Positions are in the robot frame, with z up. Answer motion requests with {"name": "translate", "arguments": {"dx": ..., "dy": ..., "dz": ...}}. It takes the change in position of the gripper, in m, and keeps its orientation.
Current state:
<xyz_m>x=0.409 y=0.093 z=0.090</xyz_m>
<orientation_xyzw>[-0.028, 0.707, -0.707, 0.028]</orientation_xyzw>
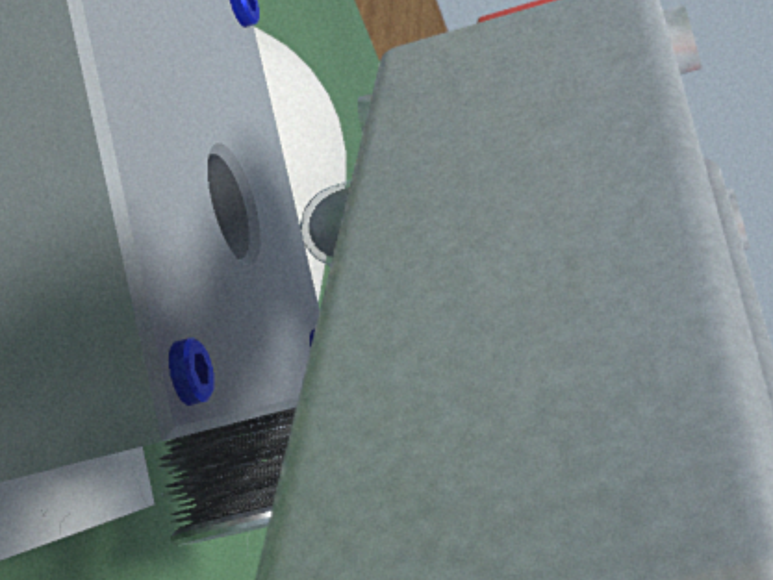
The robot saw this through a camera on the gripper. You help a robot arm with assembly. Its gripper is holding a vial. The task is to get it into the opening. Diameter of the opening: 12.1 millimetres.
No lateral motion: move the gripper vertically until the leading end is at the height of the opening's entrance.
{"name": "translate", "arguments": {"dx": 0.000, "dy": 0.000, "dz": -0.009}}
